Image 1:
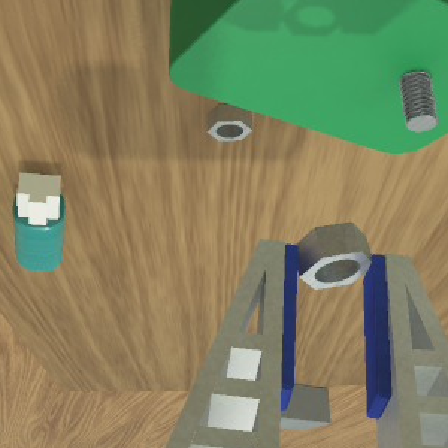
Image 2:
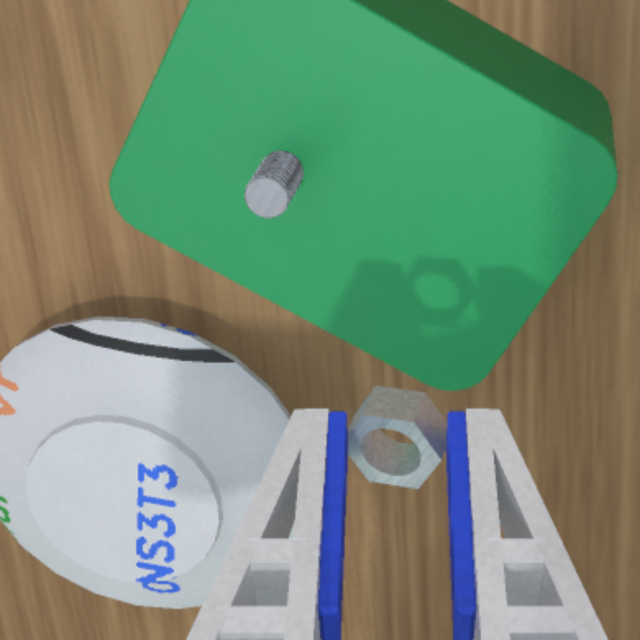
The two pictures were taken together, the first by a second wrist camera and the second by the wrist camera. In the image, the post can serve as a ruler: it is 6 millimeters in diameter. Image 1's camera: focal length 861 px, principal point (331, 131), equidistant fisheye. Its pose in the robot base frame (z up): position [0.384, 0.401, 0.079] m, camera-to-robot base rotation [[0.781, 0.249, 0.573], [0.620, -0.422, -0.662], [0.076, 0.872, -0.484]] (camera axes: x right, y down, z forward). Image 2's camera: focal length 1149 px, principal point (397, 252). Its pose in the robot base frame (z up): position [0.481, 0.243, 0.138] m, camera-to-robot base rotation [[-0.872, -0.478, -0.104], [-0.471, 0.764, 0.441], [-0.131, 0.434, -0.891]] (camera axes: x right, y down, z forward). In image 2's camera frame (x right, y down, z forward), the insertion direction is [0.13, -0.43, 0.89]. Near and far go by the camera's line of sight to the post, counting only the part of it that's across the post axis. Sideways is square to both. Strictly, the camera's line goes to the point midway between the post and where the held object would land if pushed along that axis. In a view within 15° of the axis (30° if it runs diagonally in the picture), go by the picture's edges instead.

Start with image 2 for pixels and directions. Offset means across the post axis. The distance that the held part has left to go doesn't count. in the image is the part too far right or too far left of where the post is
too far right
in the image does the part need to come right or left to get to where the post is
left
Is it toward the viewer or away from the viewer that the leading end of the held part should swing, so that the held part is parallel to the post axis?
Away
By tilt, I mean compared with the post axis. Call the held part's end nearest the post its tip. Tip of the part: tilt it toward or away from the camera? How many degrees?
Away, 11°
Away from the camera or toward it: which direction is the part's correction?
Toward the camera.
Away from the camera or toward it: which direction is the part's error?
Away from the camera.
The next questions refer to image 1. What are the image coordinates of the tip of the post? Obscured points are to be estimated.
(421, 124)
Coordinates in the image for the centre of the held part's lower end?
(329, 240)
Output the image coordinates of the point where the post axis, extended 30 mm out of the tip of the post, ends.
(444, 284)
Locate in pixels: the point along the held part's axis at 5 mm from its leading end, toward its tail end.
(337, 270)
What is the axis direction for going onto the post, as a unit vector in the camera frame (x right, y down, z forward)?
[-0.08, -0.87, 0.48]
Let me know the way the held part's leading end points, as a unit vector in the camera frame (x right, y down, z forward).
[-0.24, -0.79, 0.57]
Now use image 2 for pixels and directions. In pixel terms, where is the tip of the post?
(266, 198)
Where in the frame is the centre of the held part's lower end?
(403, 420)
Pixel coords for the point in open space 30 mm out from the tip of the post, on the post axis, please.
(199, 310)
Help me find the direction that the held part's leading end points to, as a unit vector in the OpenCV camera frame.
[0.27, -0.55, 0.79]
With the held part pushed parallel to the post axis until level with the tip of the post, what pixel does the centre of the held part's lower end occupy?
(429, 301)
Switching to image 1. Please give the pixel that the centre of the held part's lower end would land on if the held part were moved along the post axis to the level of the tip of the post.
(316, 79)
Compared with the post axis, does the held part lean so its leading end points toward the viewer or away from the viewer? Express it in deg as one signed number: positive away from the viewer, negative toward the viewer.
6
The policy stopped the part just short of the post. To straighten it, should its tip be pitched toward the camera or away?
Its tip should be pitched toward the camera.
